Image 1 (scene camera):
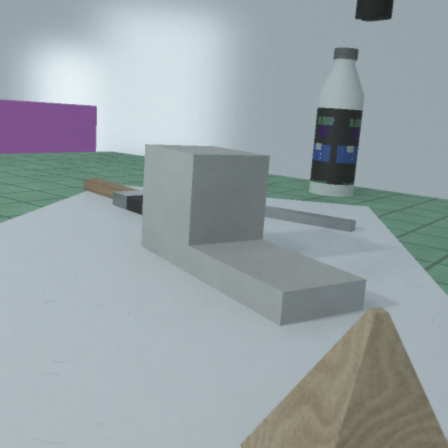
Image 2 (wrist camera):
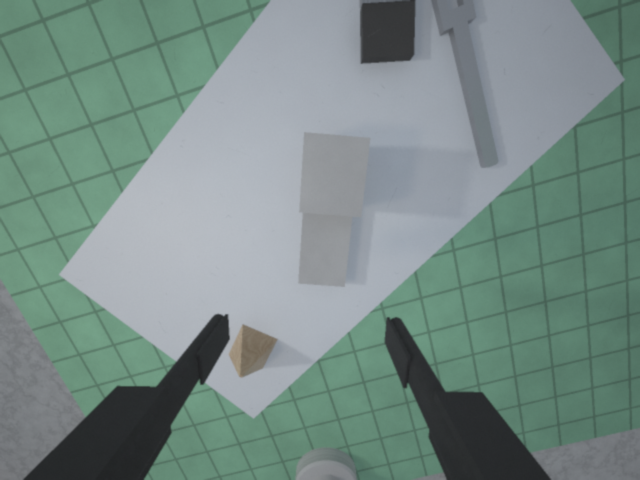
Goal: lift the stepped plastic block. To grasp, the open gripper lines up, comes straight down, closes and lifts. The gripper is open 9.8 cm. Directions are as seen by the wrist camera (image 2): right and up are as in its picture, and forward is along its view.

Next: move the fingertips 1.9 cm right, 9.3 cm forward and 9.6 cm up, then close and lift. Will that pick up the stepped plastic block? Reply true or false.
true
